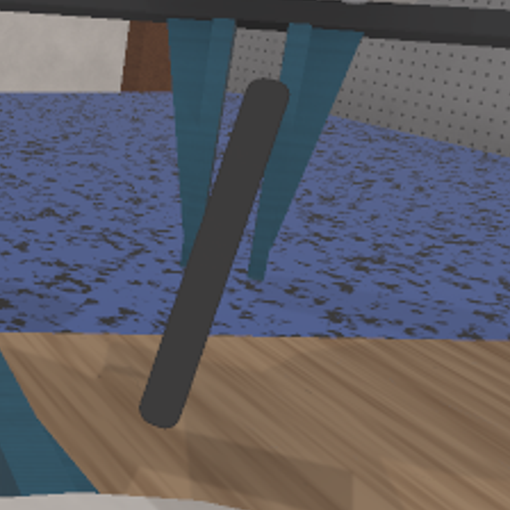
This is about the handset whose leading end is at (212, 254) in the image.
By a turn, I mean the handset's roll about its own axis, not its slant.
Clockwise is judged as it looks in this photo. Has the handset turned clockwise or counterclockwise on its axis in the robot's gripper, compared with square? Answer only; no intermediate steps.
Clockwise
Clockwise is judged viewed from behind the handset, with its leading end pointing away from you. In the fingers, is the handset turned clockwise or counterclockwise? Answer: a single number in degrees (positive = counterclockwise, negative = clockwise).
8
